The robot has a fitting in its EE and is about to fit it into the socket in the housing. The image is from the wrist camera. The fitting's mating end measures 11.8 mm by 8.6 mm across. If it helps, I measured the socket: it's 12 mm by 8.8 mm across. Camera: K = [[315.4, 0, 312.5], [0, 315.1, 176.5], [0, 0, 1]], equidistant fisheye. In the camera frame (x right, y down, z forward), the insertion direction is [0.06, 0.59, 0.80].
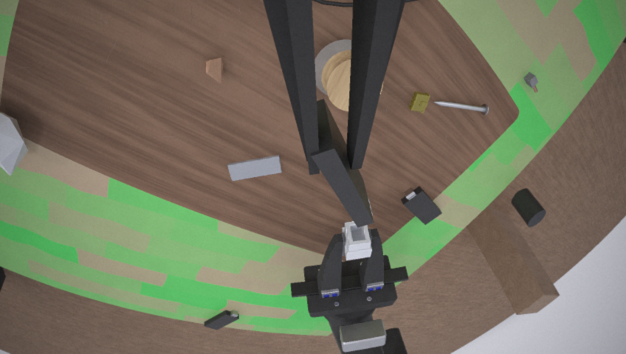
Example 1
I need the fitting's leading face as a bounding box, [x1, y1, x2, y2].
[356, 199, 372, 219]

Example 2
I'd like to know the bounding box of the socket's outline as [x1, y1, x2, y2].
[350, 223, 365, 240]

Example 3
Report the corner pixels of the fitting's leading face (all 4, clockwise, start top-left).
(356, 203), (368, 199), (372, 215), (359, 219)

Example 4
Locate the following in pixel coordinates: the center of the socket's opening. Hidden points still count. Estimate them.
(357, 232)

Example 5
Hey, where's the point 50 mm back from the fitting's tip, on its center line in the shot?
(339, 164)

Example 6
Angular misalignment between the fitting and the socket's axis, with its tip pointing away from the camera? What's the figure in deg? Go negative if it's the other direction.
+6

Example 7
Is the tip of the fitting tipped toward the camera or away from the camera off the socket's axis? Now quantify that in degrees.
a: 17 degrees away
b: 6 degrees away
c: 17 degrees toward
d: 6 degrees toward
b

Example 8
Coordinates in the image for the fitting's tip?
(364, 209)

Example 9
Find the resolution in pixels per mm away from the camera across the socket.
1.3

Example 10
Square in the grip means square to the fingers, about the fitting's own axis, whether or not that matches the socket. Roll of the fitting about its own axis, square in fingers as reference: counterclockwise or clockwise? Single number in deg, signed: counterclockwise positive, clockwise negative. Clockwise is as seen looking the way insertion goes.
0

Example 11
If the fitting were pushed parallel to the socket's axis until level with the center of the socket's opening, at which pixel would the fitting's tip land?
(361, 230)

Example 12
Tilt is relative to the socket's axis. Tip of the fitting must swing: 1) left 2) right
1

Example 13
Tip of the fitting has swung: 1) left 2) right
2

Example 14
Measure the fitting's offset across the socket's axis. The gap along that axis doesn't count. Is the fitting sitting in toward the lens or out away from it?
out

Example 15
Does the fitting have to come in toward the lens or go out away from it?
in

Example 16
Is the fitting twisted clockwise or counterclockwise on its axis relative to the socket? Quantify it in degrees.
0 degrees

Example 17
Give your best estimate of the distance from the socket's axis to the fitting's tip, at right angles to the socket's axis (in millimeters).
2.6 mm
